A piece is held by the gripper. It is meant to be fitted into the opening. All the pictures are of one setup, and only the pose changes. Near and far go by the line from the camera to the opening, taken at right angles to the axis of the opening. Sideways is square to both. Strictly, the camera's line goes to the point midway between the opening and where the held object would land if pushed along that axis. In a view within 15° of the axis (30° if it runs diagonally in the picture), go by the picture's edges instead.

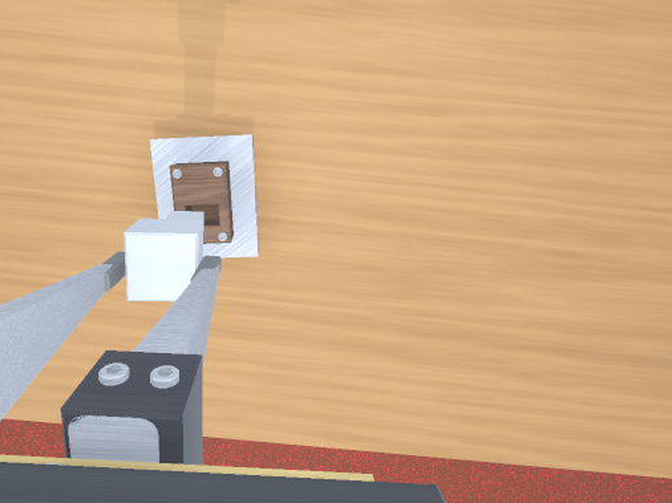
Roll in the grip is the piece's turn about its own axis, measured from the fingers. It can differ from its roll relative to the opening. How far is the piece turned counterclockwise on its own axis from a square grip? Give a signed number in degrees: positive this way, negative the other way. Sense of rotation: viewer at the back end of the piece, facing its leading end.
0

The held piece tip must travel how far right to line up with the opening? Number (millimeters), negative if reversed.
+4.8

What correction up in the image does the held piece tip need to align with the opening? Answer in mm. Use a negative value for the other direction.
-2.6

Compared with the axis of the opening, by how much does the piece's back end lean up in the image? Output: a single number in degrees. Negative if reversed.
+1

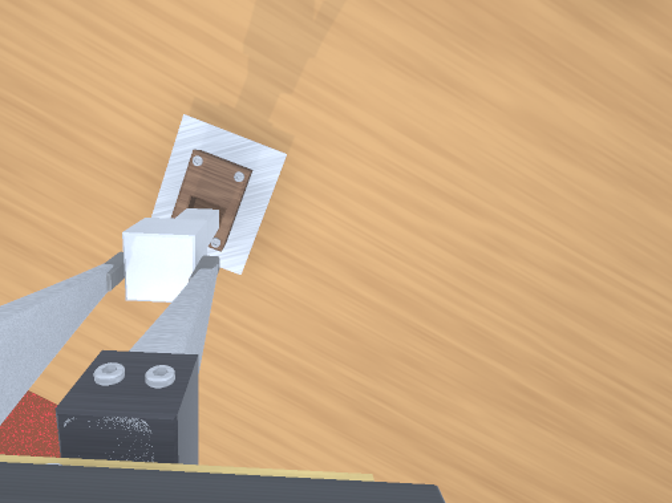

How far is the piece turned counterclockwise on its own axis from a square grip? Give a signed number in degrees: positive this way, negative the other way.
0

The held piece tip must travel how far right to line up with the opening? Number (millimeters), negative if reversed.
-0.5

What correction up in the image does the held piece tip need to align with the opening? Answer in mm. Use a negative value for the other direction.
+1.9

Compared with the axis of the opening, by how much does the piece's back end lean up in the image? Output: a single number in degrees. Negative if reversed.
-2

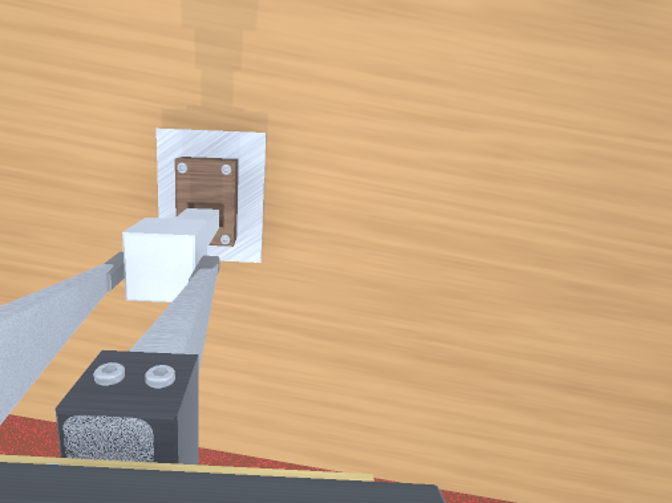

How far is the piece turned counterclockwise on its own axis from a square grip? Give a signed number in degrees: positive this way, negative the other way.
0

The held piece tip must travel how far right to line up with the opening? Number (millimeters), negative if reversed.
0.0

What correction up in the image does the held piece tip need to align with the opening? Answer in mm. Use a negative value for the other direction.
0.0

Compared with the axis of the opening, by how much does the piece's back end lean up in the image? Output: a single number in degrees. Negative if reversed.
0

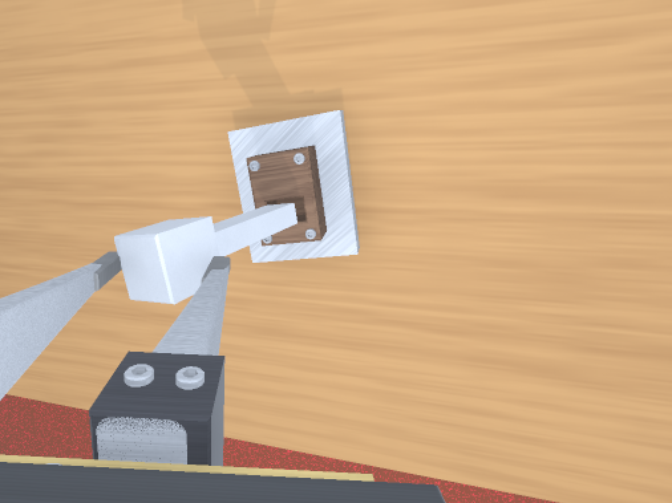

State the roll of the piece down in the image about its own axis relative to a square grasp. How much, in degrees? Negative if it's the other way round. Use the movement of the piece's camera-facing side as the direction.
-15

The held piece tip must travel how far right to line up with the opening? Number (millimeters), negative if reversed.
+0.1

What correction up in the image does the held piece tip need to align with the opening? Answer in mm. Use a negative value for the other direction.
-0.6

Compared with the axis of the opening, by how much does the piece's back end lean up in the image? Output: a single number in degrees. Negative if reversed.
-2

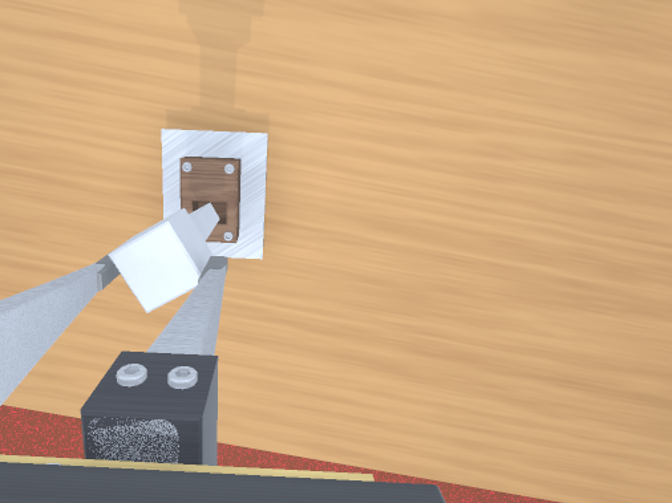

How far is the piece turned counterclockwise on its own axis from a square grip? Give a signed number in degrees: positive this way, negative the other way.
+31

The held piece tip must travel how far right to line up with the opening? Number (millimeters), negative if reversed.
+2.0

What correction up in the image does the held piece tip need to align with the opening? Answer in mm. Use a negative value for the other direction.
-0.3

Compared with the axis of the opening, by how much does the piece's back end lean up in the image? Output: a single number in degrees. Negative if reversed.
0

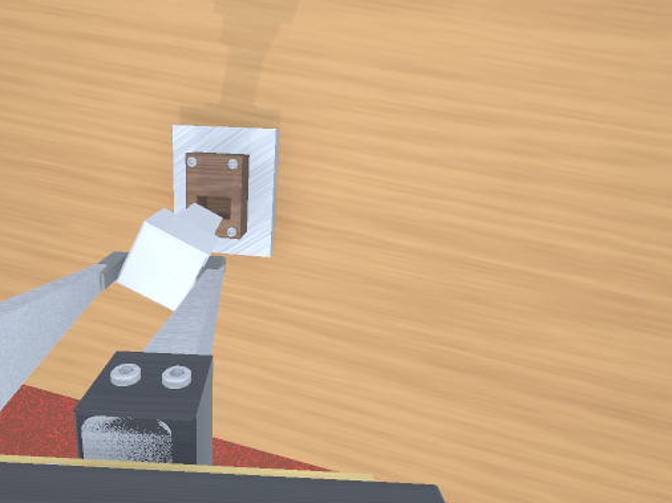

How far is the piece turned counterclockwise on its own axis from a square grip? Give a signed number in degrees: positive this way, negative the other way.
-27

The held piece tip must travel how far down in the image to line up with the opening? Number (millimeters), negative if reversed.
-2.8

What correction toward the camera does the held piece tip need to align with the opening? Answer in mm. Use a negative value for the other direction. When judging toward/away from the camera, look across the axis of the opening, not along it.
+1.7

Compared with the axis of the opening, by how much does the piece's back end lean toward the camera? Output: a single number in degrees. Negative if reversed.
+6

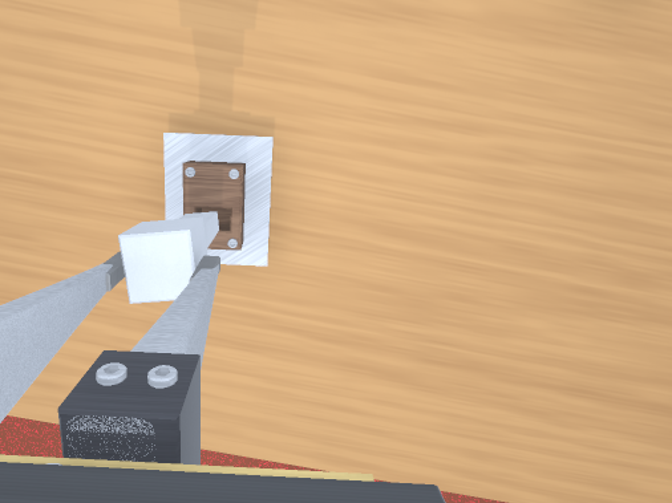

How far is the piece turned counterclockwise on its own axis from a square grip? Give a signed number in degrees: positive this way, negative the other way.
+7

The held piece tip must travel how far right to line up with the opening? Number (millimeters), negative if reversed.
+5.3

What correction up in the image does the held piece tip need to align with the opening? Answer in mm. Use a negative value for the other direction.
-0.4

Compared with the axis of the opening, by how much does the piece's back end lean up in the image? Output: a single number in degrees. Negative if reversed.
+2

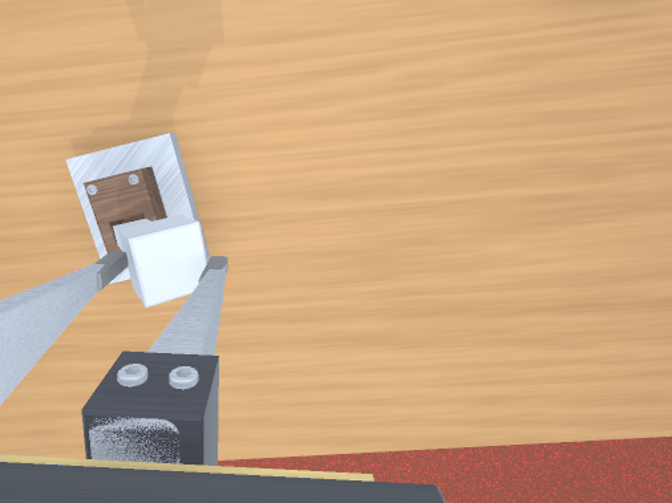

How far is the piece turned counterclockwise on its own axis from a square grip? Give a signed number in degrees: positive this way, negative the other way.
+13

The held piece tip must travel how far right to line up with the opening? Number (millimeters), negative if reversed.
-6.4

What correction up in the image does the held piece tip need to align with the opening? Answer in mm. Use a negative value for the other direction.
-1.8

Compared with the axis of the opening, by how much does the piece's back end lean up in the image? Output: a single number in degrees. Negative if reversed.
+4
